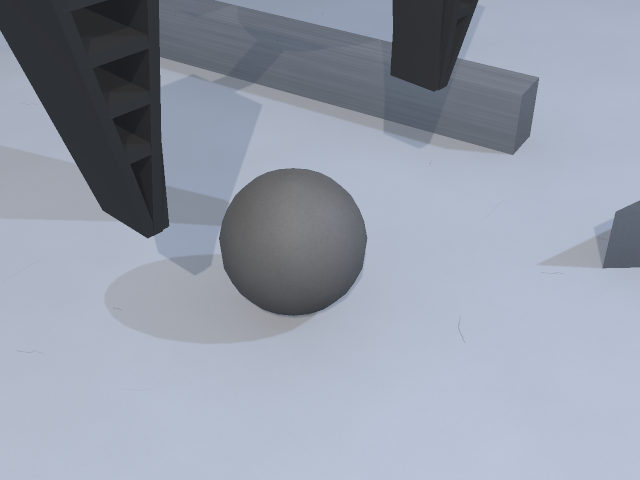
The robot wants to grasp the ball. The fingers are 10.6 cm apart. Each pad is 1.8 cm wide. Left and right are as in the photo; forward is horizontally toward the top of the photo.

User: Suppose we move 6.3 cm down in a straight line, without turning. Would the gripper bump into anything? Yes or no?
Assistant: Yes
